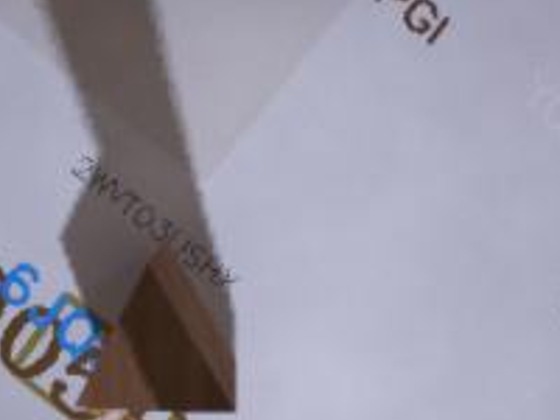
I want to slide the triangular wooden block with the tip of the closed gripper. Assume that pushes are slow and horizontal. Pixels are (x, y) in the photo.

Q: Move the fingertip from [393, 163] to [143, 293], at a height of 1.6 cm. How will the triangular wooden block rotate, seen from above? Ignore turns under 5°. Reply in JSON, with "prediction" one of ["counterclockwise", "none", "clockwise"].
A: {"prediction": "counterclockwise"}
